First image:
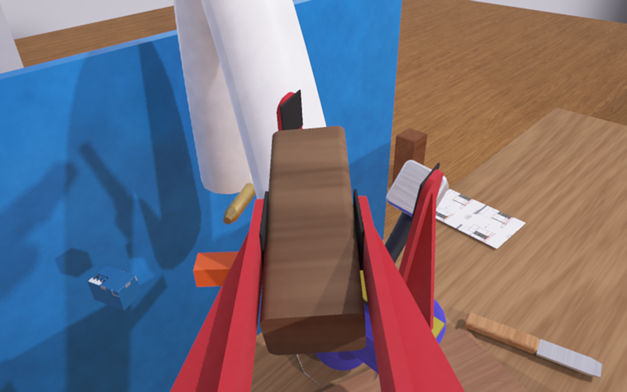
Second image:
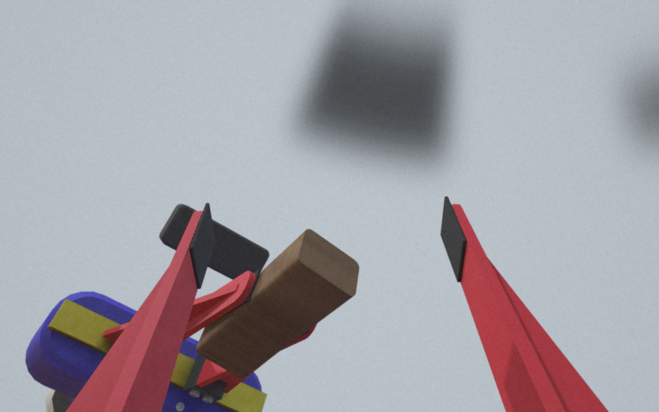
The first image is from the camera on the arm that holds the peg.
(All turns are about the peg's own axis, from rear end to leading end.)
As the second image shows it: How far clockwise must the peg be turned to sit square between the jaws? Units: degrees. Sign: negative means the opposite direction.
-4
